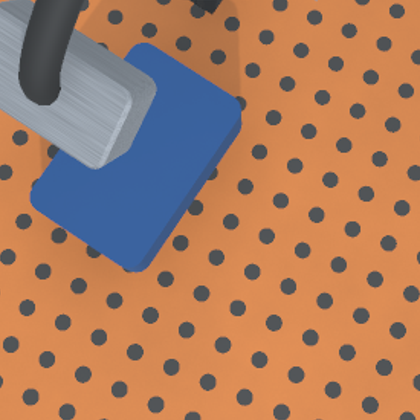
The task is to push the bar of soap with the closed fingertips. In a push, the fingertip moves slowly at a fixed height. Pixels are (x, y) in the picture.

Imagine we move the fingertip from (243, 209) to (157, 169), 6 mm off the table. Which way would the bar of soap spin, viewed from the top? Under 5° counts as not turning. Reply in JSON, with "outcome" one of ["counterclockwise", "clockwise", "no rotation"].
{"outcome": "no rotation"}
